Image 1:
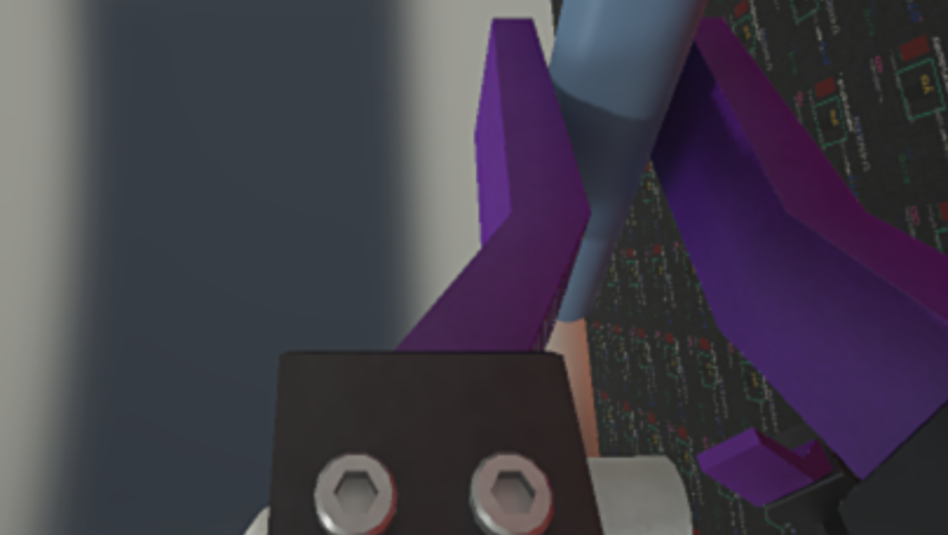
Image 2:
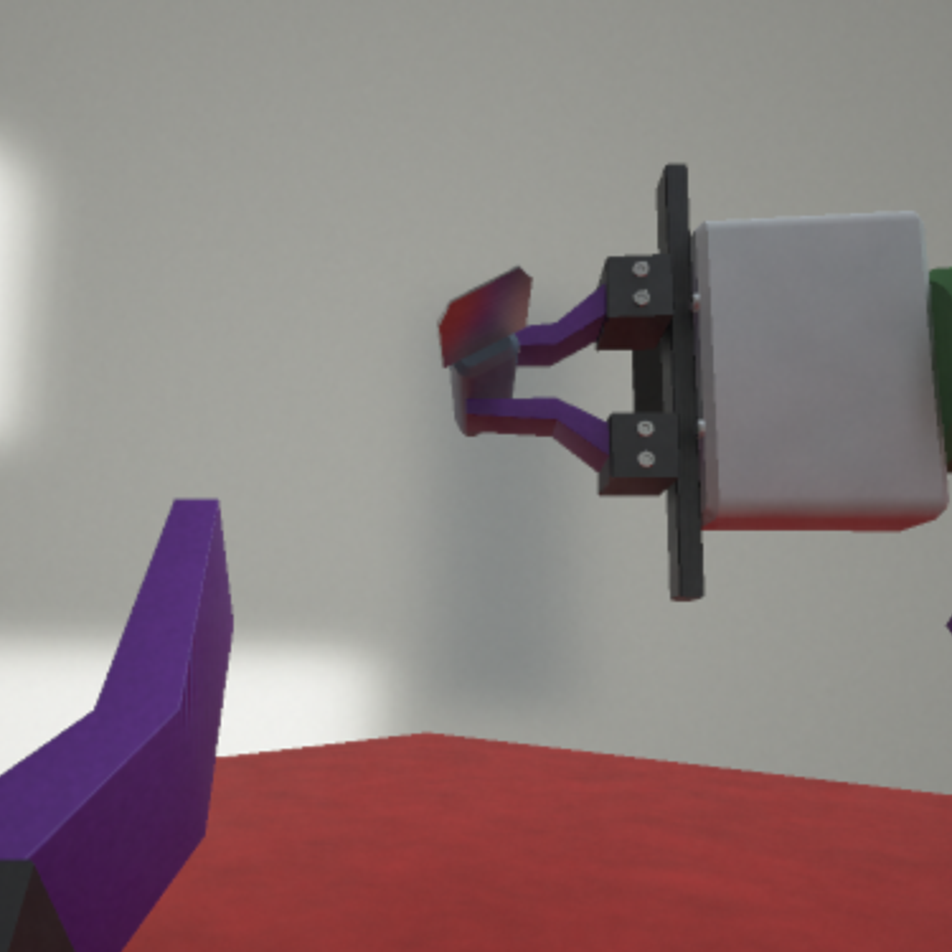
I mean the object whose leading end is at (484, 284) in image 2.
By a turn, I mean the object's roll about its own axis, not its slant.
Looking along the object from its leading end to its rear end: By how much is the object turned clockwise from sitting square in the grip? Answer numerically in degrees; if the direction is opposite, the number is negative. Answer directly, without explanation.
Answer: -27

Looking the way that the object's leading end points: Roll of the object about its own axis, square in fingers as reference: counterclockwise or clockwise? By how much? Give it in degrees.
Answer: Clockwise, 27°
